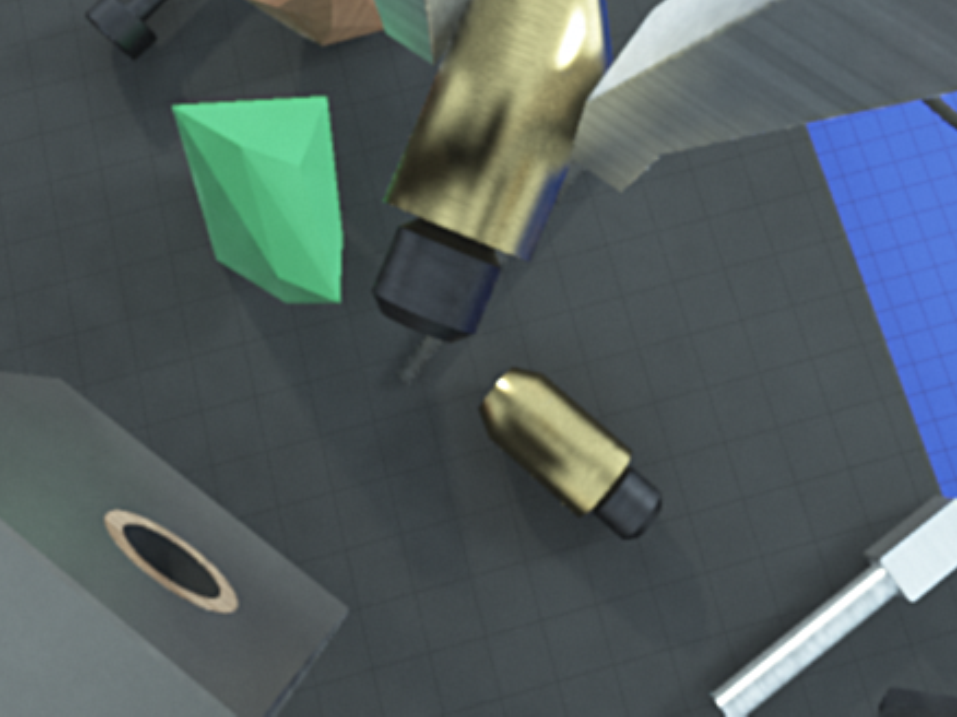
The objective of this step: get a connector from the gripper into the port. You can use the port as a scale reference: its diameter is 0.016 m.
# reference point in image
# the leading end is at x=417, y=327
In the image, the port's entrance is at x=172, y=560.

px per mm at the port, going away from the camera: 2.2
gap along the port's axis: 43.9 mm
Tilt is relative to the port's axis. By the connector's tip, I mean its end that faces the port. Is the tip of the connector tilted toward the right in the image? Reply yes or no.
yes
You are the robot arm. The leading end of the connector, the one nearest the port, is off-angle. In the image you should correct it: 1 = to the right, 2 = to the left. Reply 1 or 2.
2
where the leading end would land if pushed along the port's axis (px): x=211, y=608
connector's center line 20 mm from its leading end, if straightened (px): x=502, y=210
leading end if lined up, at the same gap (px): x=370, y=294
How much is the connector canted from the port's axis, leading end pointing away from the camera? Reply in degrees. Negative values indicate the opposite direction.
8
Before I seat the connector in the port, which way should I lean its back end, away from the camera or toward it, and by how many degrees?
Away from the camera, by 8 degrees.
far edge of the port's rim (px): x=183, y=548
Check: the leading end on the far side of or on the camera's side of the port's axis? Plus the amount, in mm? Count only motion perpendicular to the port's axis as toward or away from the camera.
6.5 mm to the camera's side
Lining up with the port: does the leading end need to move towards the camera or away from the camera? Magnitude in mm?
6.5 mm away
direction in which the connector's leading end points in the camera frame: [-0.38, 0.92, -0.06]
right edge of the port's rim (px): x=220, y=596
